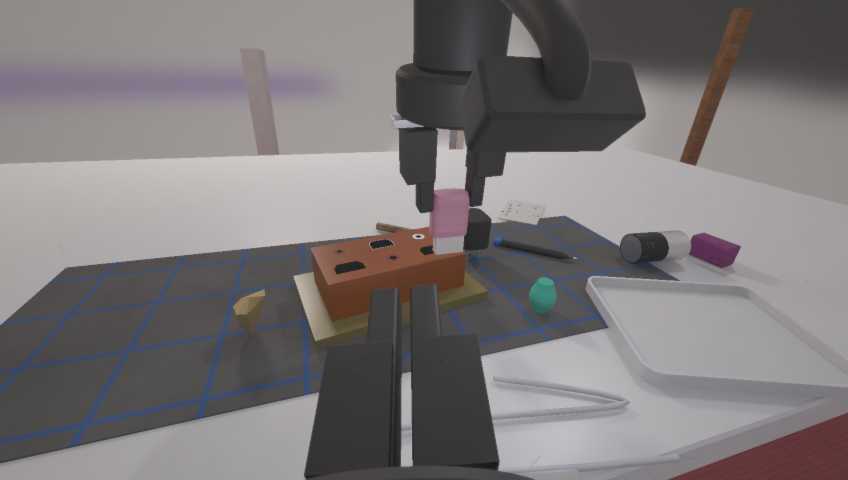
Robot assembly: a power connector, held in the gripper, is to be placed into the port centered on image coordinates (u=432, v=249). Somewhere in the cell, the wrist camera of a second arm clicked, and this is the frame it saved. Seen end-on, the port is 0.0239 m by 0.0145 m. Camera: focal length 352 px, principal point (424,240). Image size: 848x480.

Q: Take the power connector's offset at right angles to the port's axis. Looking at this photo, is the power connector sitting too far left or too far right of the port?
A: It's sitting too far right.
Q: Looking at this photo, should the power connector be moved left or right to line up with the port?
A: It should be moved left.
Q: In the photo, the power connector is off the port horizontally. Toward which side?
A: The right side
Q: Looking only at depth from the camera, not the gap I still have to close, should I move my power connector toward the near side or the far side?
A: Toward the far side.
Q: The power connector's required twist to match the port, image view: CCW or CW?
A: CCW
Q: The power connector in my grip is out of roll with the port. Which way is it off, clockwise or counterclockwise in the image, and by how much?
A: Clockwise, by 11°.
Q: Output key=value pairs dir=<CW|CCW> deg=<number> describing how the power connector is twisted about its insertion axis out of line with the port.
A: dir=CW deg=11
